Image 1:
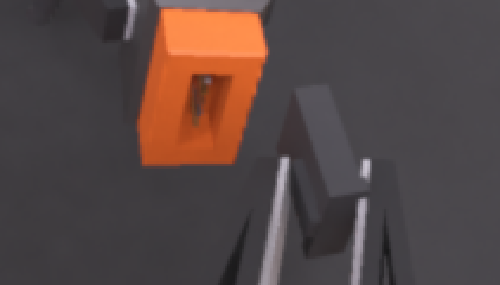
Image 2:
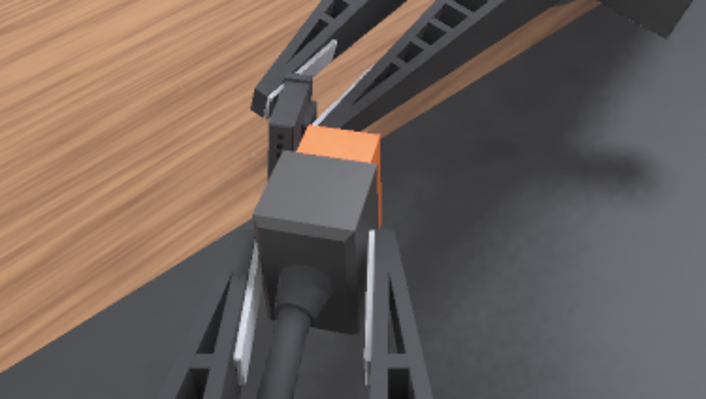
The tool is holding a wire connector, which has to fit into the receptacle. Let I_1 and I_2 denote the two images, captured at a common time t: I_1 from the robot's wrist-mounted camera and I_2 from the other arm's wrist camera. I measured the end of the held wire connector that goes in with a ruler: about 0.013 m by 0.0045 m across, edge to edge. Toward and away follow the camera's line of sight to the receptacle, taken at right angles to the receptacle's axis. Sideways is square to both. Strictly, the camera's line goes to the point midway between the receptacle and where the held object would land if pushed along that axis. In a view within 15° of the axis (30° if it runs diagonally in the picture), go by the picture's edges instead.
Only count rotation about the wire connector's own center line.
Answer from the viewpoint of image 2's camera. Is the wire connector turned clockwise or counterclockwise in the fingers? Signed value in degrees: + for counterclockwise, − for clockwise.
16
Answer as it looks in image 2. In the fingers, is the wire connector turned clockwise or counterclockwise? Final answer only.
counterclockwise
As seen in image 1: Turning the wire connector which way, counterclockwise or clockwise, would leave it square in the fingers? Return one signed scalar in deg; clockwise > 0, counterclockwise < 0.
-16
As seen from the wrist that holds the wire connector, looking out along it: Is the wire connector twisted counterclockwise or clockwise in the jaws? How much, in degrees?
clockwise, 16 deg
